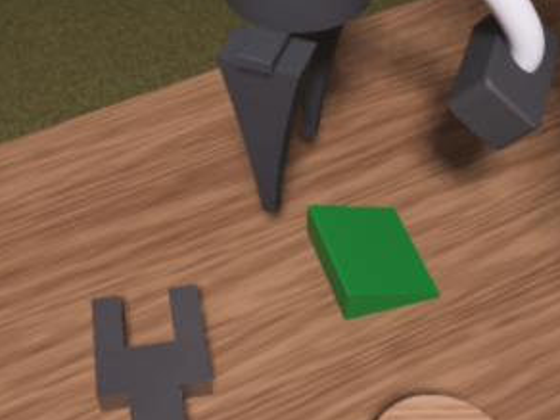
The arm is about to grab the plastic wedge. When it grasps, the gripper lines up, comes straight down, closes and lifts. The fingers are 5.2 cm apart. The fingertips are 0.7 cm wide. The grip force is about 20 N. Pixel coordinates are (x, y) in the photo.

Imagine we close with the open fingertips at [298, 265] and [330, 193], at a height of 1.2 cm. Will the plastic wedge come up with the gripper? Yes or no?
No
